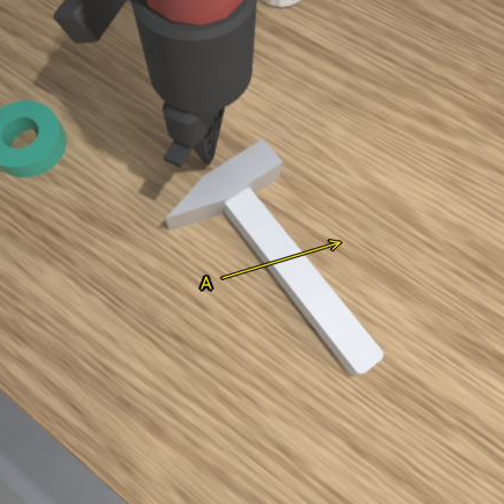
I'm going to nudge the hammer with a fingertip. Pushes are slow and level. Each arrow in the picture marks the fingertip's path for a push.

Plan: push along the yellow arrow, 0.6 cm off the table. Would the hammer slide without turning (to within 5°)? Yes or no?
No
